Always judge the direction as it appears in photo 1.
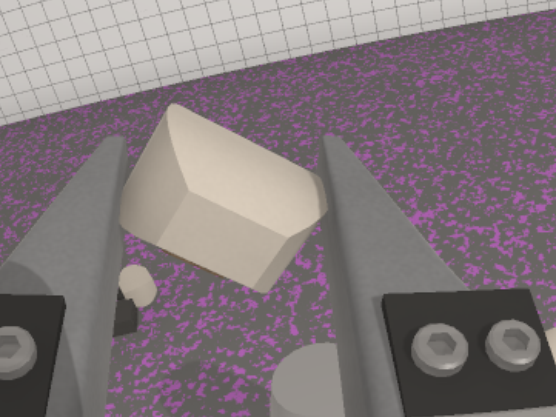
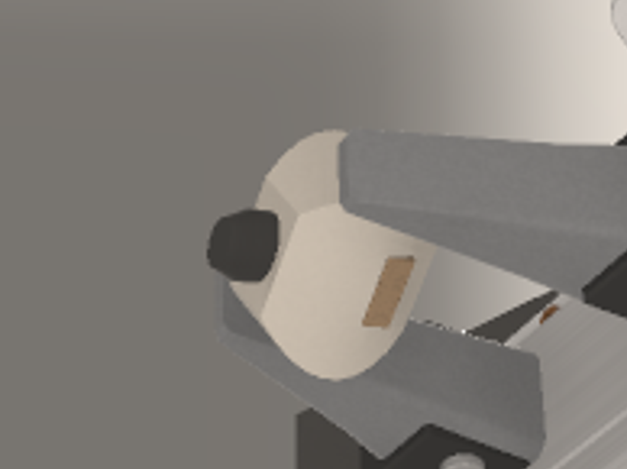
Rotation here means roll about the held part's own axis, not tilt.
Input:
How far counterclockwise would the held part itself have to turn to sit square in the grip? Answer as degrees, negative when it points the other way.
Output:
29
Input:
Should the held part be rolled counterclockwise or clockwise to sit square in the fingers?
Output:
counterclockwise
